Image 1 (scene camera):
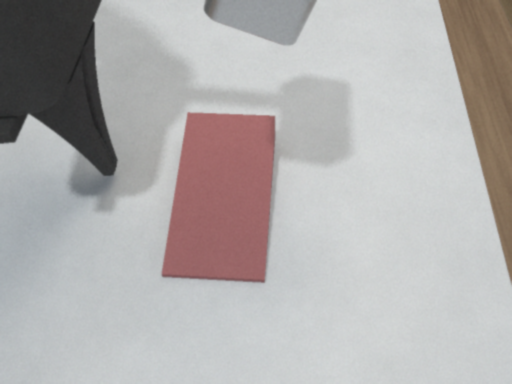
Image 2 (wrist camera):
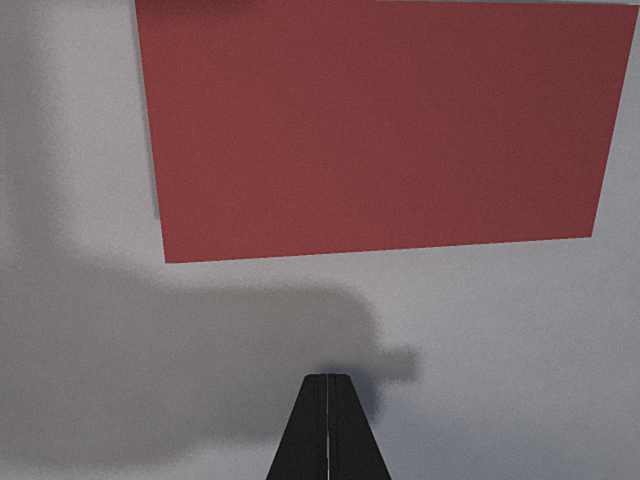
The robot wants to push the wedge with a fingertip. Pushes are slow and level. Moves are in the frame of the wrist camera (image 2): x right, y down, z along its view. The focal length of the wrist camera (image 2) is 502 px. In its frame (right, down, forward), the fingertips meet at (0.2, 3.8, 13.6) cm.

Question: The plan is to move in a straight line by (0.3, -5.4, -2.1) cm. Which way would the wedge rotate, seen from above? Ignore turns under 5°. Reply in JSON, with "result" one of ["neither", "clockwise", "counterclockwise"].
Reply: {"result": "neither"}
